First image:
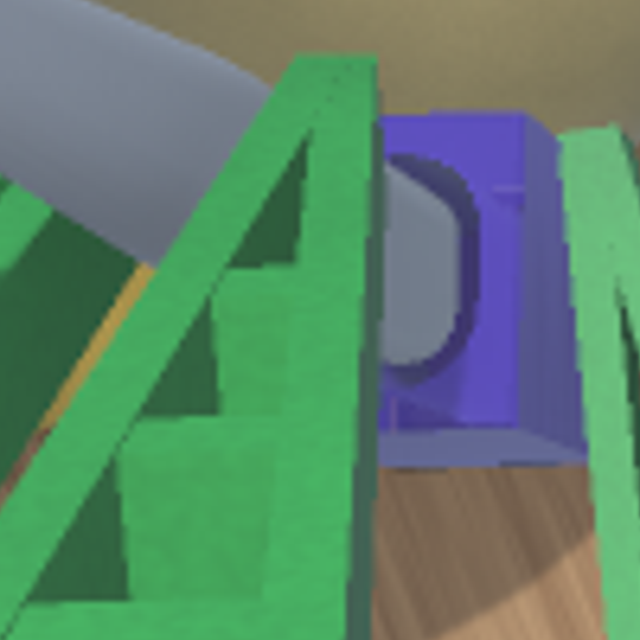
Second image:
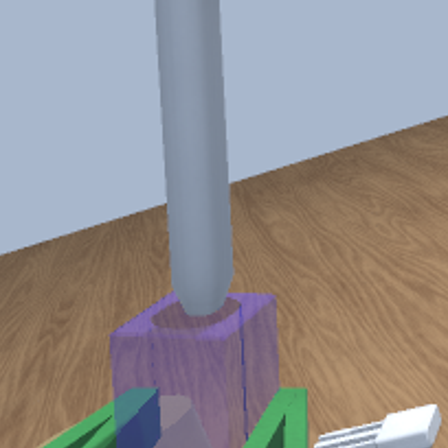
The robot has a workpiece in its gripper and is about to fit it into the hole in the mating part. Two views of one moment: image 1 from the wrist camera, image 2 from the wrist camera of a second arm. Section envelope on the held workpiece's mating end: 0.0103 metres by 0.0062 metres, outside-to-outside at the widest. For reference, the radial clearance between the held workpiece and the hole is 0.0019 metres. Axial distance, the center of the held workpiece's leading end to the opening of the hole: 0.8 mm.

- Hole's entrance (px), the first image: (397, 270)
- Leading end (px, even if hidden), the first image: (419, 283)
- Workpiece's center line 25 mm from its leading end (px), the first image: (324, 233)
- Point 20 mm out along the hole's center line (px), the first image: (323, 230)
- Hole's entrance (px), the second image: (196, 311)
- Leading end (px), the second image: (204, 308)
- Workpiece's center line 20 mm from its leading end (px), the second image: (196, 159)
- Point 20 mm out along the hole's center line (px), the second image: (188, 163)
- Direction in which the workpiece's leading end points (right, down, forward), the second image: [0.00, 0.98, 0.18]
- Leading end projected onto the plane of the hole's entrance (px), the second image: (205, 314)
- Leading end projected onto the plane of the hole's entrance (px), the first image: (421, 284)
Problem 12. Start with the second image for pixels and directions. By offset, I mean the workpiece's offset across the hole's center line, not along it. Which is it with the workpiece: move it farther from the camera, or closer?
Move it farther from the camera, 1 mm.
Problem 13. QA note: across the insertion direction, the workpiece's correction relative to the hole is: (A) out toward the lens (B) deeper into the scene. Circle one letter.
B
